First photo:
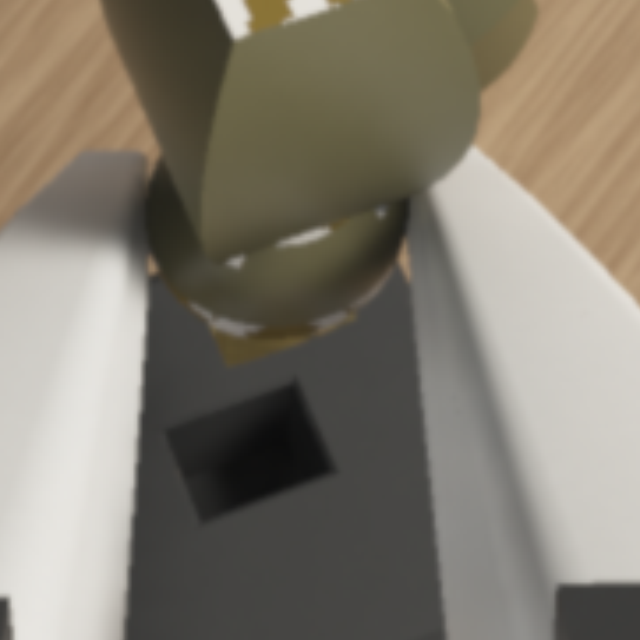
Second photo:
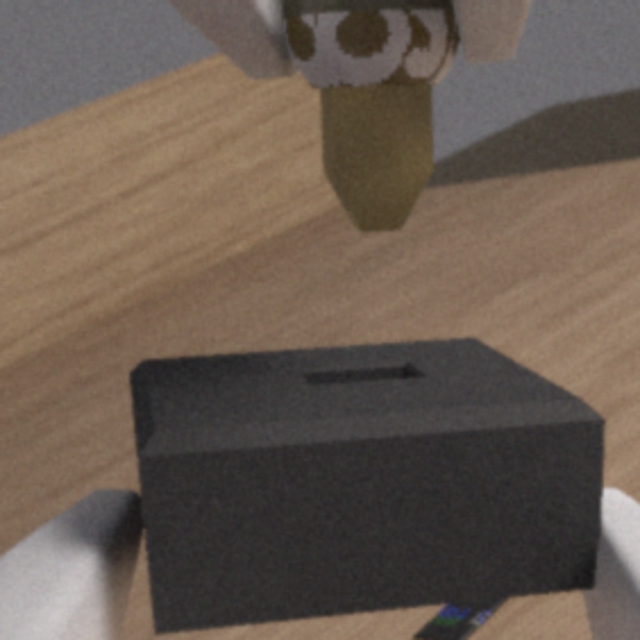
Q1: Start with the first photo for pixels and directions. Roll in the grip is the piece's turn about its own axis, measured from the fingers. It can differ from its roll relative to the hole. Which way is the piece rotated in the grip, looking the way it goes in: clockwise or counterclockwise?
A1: counterclockwise

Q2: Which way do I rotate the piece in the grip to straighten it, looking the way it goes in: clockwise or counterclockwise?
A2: clockwise

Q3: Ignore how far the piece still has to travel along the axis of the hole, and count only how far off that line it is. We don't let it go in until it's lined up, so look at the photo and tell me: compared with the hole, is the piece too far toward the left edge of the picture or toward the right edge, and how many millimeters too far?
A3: Toward the right edge, 2 mm

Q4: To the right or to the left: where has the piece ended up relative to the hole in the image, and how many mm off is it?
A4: To the right, 2 mm

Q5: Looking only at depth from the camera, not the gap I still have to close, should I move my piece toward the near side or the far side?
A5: Toward the near side.

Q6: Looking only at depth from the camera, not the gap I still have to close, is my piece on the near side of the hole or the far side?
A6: It's on the far side.

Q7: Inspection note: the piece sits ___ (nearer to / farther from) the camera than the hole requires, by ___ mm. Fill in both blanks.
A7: Farther from, 4 mm
